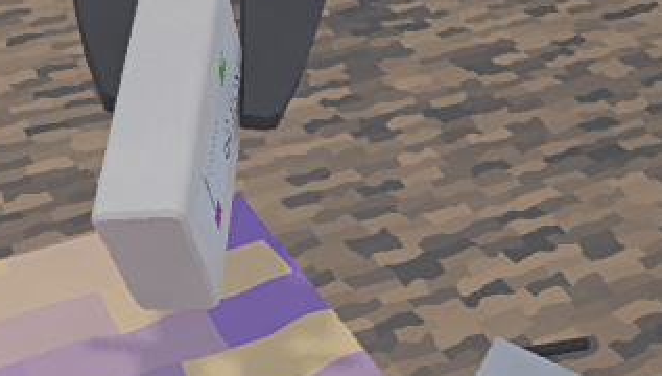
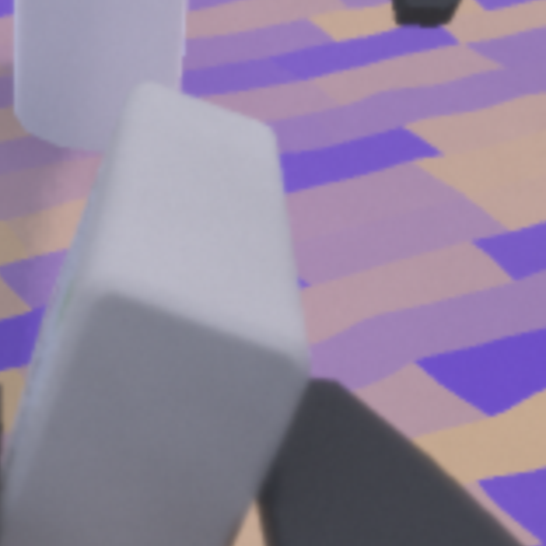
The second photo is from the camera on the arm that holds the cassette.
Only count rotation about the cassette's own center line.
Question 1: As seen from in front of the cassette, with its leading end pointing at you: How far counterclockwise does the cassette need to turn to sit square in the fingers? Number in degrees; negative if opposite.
-21
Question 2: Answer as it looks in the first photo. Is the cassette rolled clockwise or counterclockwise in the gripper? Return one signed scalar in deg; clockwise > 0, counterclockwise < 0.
-21
